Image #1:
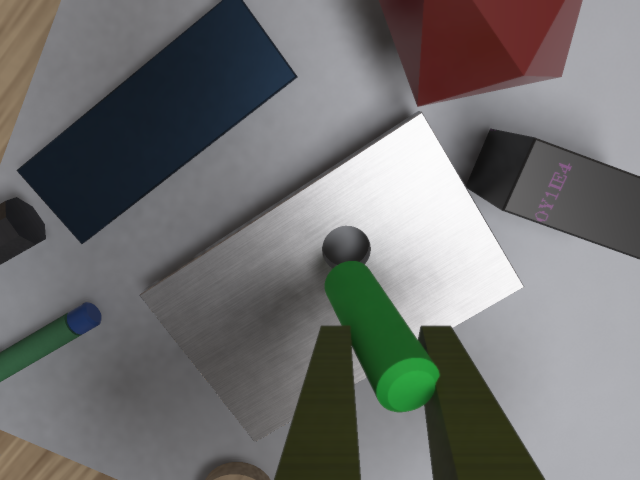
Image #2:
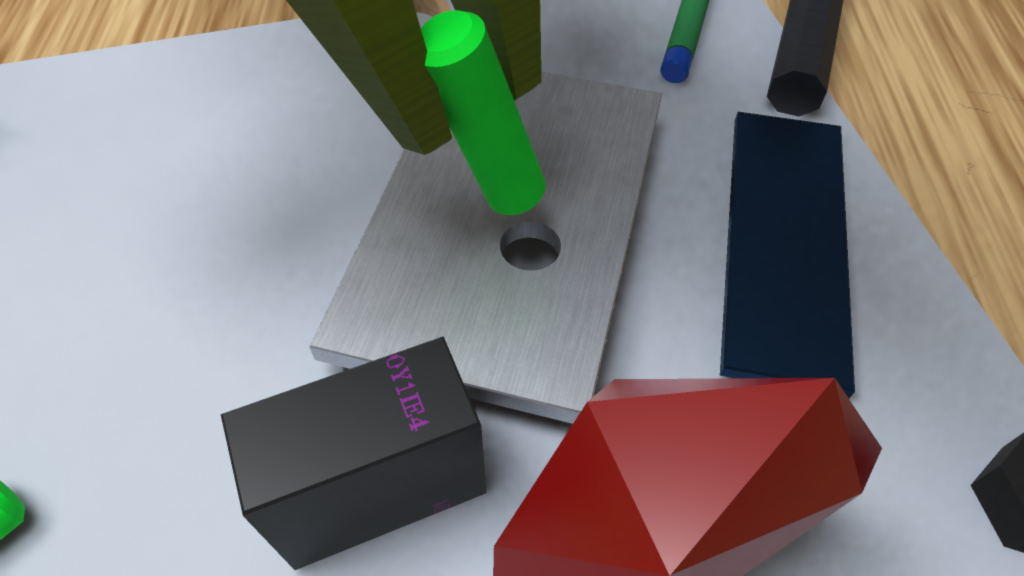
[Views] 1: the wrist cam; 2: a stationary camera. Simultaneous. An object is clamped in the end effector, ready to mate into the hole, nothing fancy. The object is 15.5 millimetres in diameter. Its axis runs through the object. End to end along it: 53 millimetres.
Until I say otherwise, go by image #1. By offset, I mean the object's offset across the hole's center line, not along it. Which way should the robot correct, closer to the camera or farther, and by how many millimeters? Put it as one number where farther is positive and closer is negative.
-5.5 mm
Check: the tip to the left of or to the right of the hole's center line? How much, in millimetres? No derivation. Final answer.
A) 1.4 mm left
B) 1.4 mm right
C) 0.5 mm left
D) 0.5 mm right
A
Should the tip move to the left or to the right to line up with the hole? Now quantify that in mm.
1.4 mm right
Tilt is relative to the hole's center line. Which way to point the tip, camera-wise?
Away from the camera.
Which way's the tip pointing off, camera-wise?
Toward the camera.
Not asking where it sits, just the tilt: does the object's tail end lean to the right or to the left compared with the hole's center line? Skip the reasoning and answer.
right
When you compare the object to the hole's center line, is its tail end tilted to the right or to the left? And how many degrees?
11.7° right
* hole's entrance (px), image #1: [346, 249]
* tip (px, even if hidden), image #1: [346, 280]
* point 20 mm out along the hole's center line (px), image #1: [349, 267]
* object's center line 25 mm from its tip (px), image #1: [372, 324]
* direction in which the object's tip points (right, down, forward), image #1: [-0.23, -0.41, 0.88]
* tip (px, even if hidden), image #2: [518, 195]
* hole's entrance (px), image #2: [530, 245]
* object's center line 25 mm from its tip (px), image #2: [487, 127]
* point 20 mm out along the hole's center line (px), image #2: [532, 196]
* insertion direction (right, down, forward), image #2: [0.00, 0.55, 0.83]
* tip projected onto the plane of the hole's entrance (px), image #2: [517, 232]
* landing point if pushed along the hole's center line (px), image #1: [344, 265]
